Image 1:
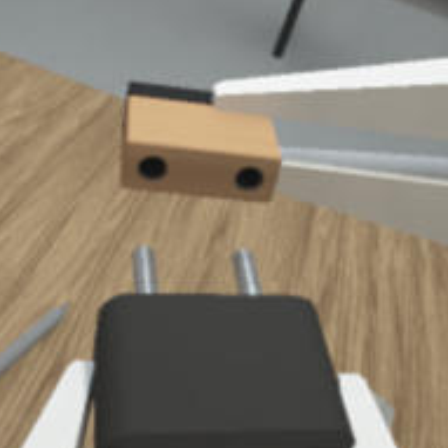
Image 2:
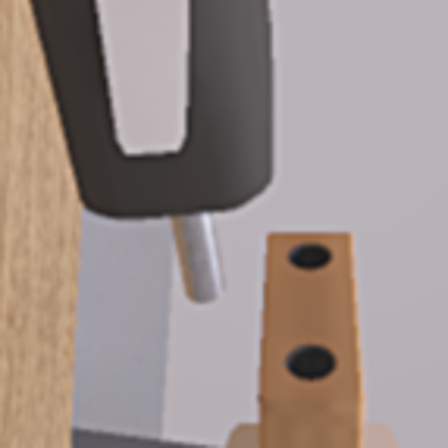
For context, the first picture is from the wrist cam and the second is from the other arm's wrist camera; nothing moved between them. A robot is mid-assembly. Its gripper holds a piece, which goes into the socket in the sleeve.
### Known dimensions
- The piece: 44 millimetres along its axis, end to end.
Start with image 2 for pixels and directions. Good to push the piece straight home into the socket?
No. Swing the piece's rear end 5° right and 4° to the far side, pivoting on its tip. Move the piece 11.4 mm right and 0.8 mm to the near side. Then slide it straight in.
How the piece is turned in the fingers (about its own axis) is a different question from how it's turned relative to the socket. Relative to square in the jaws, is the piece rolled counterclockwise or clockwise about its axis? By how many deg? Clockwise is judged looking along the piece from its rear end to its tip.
9° clockwise
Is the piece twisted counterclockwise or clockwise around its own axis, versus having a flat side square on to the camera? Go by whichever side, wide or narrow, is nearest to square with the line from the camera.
Clockwise
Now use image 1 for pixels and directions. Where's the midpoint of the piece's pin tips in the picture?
(193,253)
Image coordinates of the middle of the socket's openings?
(201,173)
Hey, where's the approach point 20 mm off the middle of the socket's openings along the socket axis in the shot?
(209,241)
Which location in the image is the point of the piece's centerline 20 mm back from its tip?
(206,341)
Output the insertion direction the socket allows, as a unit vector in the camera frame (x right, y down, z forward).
[-0.07, -0.49, 0.87]
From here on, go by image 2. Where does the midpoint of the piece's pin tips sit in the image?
(210,234)
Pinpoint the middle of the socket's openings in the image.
(310,305)
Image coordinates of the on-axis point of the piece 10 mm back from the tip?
(197,163)
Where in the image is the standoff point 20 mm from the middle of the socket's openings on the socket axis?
(309,160)
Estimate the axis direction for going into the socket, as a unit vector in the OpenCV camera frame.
[0.01, 0.91, 0.43]
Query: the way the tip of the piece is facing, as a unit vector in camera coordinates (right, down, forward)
[0.10, 0.87, 0.49]
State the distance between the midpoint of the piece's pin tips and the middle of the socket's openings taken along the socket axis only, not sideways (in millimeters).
10.1
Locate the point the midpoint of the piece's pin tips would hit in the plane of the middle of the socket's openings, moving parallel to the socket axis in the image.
(214,304)
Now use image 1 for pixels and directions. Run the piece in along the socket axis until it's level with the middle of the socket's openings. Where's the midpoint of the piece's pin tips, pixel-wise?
(190,220)
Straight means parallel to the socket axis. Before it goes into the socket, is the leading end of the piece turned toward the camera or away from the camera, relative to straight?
toward
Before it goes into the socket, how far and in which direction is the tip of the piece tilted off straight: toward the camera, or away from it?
6° toward the camera
